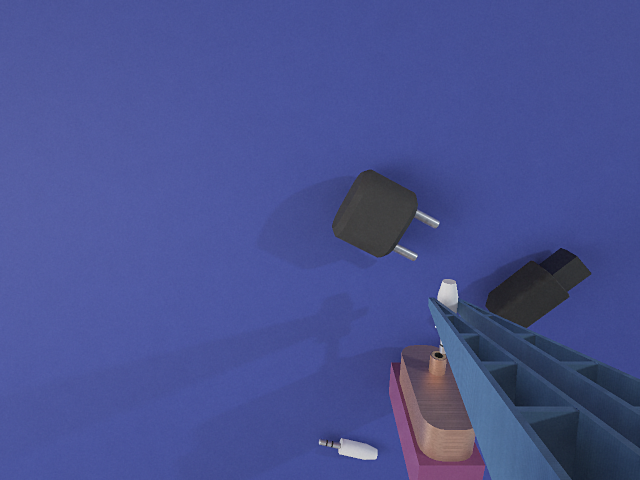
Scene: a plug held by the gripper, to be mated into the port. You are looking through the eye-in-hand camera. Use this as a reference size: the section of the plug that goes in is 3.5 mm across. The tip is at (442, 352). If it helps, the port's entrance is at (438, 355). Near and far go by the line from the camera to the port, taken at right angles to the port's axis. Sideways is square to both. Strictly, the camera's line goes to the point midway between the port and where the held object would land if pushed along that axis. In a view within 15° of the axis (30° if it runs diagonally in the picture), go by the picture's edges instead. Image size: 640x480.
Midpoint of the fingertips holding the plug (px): (442, 301)
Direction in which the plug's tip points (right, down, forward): [0.02, 0.95, 0.30]
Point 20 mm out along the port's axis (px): (443, 319)
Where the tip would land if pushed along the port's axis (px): (442, 357)
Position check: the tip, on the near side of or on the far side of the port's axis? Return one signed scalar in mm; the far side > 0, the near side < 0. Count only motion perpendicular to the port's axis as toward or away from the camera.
-0.8
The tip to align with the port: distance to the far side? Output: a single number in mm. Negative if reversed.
0.8
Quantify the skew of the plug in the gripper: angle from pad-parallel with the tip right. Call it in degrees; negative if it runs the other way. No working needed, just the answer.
1
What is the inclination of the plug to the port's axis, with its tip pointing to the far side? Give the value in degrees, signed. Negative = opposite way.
-2
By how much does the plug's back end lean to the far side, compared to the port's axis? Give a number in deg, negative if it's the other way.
2
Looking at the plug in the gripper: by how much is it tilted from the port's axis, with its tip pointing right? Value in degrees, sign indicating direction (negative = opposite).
2
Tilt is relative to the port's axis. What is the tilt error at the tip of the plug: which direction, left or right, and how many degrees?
Right, 2°
